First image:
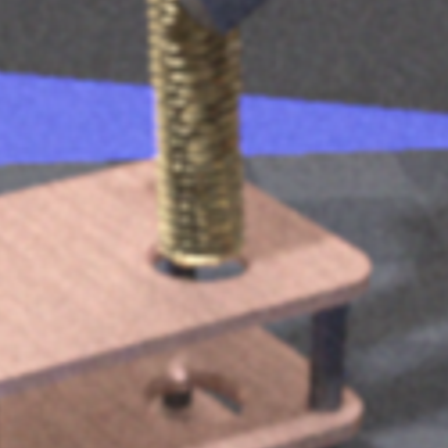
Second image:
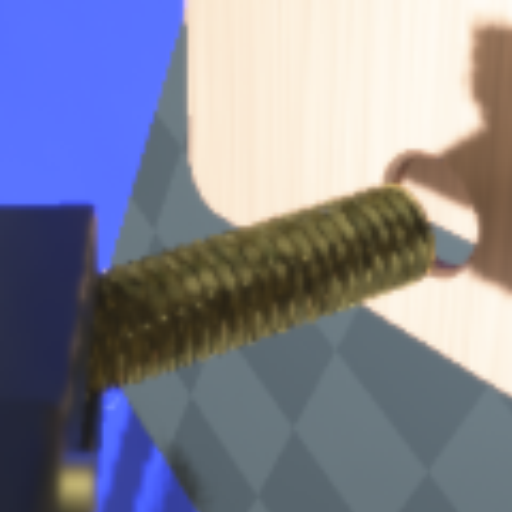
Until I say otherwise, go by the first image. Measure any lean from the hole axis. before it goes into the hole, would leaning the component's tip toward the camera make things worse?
no
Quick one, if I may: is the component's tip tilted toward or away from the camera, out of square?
Away
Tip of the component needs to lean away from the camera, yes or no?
No
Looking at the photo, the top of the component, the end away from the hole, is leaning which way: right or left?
left
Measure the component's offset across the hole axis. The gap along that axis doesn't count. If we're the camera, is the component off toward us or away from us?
toward us
